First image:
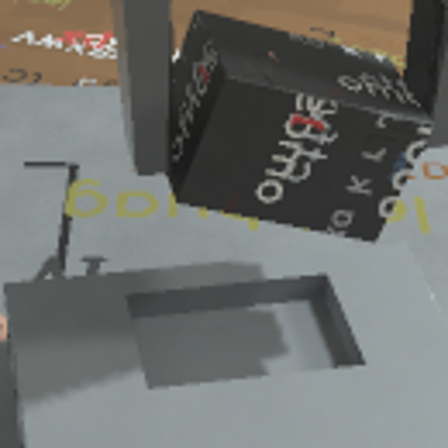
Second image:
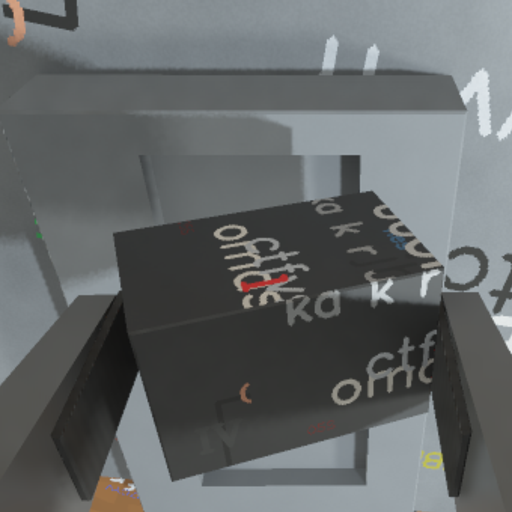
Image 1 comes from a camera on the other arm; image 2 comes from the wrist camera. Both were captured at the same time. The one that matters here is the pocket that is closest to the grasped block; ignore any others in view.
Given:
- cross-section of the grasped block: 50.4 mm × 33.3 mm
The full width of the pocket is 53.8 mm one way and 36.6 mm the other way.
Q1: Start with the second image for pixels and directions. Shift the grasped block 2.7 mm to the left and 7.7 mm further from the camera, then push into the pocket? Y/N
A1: No. Swing the grasped block's rear end 18 degrees to the left and 7 degrees further from the camera, pivoting on its leading end. Then make that move, and guide it straight in.
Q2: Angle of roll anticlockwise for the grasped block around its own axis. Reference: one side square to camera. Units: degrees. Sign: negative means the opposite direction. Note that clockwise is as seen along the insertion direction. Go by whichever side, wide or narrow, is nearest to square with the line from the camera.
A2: -16
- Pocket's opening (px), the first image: [241, 328]
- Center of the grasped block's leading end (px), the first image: [261, 185]
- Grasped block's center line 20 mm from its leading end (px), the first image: [292, 113]
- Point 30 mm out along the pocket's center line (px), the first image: [247, 231]
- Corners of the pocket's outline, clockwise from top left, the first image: [125, 294], [327, 273], [366, 364], [147, 389]
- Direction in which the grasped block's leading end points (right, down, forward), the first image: [-0.32, 0.79, 0.53]
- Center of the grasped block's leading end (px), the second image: [258, 283]
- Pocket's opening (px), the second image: [256, 222]
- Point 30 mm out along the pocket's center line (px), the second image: [244, 288]
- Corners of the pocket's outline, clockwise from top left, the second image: [138, 155], [360, 155], [358, 280], [167, 281]
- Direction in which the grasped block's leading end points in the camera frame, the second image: [-0.34, -0.60, 0.72]
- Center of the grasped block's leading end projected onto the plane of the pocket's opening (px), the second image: [272, 198]
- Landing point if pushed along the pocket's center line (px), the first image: [253, 309]
